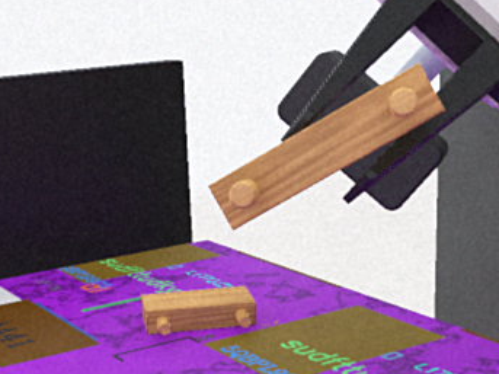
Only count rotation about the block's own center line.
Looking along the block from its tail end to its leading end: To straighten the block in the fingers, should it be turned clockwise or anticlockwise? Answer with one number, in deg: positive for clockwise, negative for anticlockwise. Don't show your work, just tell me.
17
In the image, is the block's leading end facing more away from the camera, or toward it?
Toward
